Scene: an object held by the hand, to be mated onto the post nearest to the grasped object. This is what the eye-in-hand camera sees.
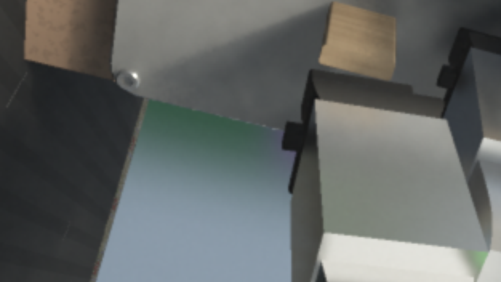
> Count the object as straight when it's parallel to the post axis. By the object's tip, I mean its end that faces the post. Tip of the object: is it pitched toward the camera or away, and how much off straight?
Away, 2°
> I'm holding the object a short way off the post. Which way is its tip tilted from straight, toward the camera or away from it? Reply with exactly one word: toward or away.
away
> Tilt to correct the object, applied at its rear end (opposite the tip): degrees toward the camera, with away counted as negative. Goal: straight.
-2°
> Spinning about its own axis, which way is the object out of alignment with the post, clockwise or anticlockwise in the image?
It's out anticlockwise.
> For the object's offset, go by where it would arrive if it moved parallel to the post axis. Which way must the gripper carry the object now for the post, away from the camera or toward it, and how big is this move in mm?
Away from the camera, 2.4 mm.
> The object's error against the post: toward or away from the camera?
Toward
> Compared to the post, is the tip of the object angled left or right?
Left.
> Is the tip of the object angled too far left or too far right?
Too far left
